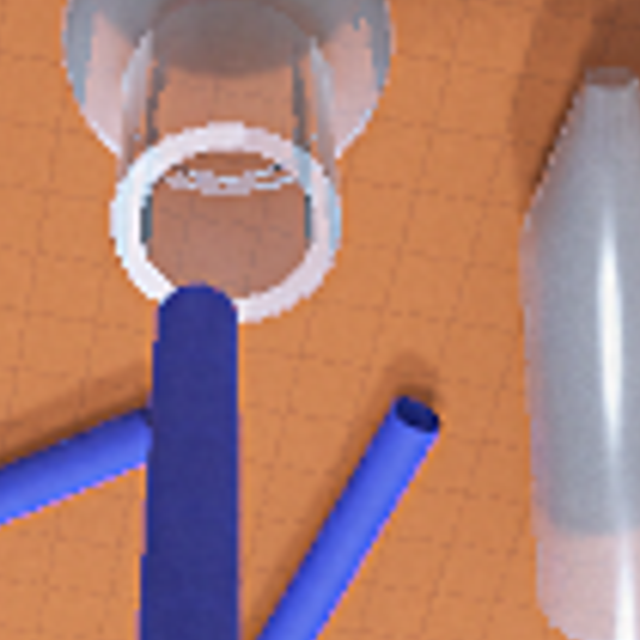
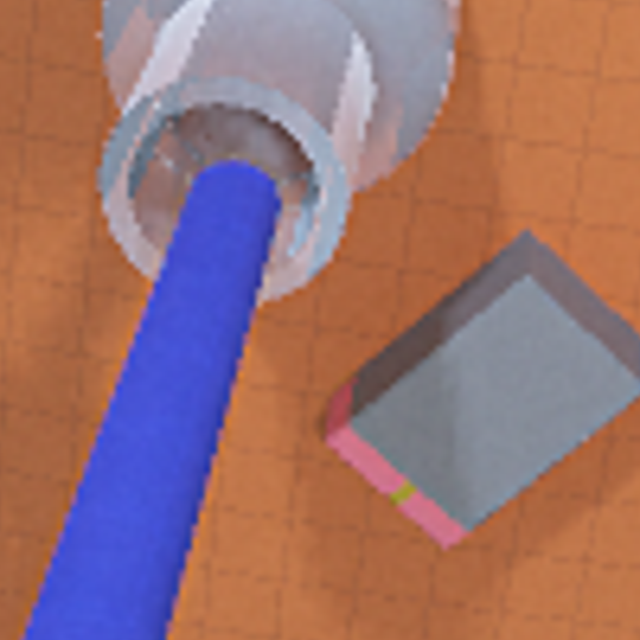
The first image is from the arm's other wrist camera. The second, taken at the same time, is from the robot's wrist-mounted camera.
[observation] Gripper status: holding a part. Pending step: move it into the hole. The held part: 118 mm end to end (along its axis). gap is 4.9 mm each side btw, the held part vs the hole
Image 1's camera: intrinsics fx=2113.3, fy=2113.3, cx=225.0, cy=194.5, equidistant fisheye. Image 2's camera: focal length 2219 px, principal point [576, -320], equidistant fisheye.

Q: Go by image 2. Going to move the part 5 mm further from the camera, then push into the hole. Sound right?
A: Yes. It's already straight, so go ahead.
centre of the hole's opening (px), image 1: [226, 226]
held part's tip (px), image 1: [197, 319]
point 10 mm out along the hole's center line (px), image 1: [226, 277]
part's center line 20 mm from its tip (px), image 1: [193, 436]
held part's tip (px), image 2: [234, 204]
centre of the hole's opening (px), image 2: [223, 193]
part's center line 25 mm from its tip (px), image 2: [194, 329]
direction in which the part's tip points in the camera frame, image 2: [-0.02, -0.17, 0.98]
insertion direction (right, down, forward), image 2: [-0.01, -0.17, 0.98]
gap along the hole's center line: 12 mm
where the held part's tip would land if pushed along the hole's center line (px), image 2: [250, 155]
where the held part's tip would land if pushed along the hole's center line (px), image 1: [198, 258]
